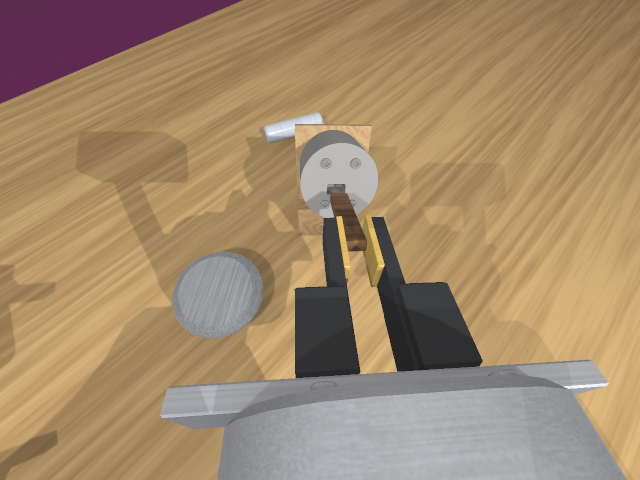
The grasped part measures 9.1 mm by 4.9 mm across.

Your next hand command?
It's lined up and straight, so push it straight in.
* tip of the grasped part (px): [338, 197]
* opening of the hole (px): [336, 189]
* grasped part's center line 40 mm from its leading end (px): [351, 235]
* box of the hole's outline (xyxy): [327, 184, 345, 194]
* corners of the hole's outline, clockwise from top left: [327, 184], [345, 184], [344, 194], [327, 194]
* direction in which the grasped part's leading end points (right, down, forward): [-0.08, -0.56, 0.82]
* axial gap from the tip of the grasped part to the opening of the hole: 10 mm
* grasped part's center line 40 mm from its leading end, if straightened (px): [351, 235]
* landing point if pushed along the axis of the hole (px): [336, 190]
